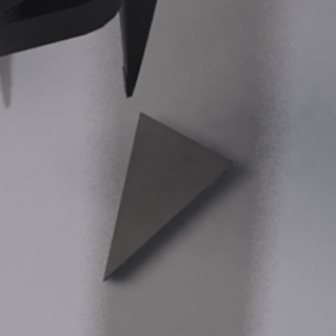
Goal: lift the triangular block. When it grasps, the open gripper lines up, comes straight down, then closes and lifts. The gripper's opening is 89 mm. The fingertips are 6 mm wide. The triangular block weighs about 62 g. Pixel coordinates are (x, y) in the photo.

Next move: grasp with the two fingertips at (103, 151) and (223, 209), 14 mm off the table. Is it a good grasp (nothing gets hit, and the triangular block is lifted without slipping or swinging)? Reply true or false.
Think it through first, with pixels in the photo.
Way in: clear.
The fingers overlap it by 3 mm from their tips.
Width at the pads: 51 mm
Once gripped, the pads press on it about 20° from head-on.
Weight: about 62 g
Center of mass: (159, 186), 4 mm horizontally from the middle of where it's gripped
The pads can hold that.
Answer: true
